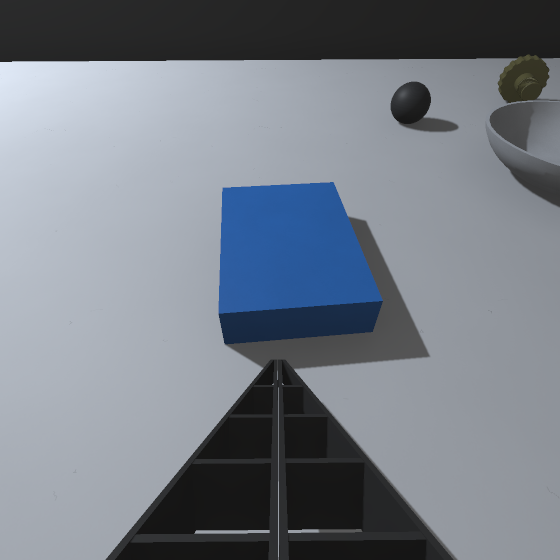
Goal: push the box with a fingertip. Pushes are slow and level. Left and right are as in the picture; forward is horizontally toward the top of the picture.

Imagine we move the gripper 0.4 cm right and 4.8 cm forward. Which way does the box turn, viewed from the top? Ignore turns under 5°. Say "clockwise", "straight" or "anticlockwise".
straight

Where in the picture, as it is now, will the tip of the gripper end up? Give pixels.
(285, 289)

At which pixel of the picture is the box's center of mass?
(287, 250)

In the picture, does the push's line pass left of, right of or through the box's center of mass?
Through it
